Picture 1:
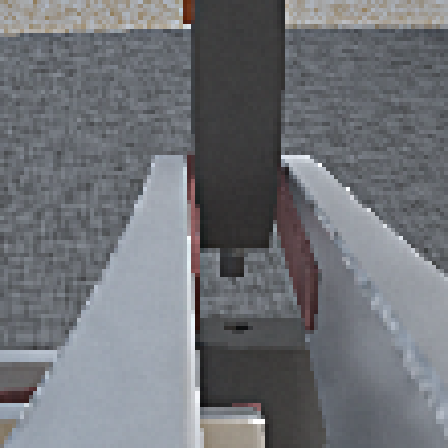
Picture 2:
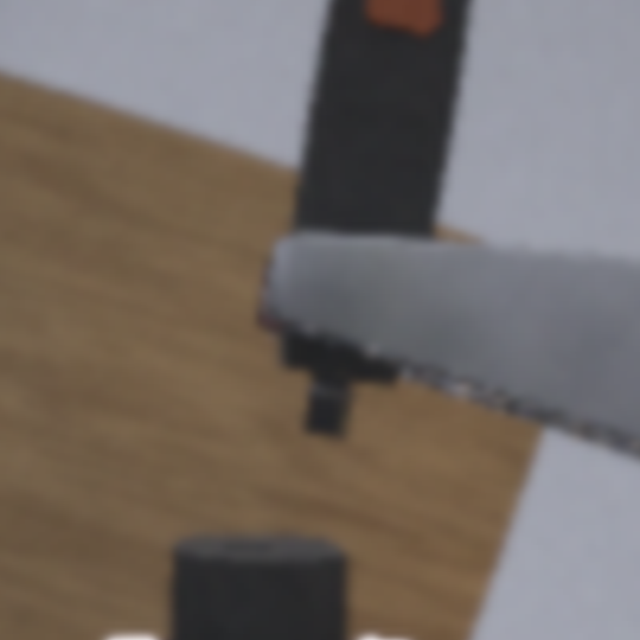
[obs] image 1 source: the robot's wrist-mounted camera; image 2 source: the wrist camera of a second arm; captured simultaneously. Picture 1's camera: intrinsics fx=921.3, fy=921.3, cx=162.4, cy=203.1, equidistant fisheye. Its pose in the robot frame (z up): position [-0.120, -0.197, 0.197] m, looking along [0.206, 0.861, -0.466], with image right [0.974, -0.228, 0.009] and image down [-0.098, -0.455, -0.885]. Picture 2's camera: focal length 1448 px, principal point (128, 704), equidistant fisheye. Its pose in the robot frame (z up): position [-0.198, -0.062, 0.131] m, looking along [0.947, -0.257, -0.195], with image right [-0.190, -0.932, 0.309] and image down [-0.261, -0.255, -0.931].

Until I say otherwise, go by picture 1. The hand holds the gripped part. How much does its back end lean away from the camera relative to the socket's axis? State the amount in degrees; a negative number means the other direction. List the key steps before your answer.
If it were straight, the gripped part would be seen about 76° from end-on
It's seen about 66° from end-on
Its back end leans 76 - 66 = 10° nearer to the camera, so its tip points further from the camera
So: -10

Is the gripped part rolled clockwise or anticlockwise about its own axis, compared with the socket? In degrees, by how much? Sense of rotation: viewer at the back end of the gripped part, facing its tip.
Hard to tell from this view: probably between 7 deg clockwise and 29 deg anticlockwise. A closer look or another angle would help.

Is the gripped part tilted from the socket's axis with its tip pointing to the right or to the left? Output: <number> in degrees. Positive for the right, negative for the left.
-1

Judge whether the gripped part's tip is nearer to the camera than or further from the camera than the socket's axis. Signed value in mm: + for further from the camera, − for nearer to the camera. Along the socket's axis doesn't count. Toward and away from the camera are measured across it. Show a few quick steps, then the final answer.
Picture 1: tip at (232, 273), socket at (237, 327)
Picture 2: tip at (323, 436), socket at (247, 548)
Let g be the gap along the axis, d the offset away from picture 1's camera, and s the offset to the right in picture 1
s ≈ -0.8 mm
In picture 1 it looks 7.0 mm out along the axis: 0.95 g + 0.3 d = 7.0
In picture 2 it looks 6.0 mm across the axis (right is positive): -1.0 d + 0.03 s = 6.0
Solving: g = 9.3 mm, d = -6.0 mm
So: -6.0
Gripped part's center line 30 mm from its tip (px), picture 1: (235, 45)
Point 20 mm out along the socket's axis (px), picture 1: (238, 185)
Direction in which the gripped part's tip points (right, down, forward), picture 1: [0.01, 0.94, 0.33]
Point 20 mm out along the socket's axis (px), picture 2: (250, 304)
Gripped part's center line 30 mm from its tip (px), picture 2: (384, 78)
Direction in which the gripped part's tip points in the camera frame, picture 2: [-0.16, 0.96, 0.21]
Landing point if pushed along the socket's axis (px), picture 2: (321, 551)
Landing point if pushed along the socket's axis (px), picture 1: (231, 340)
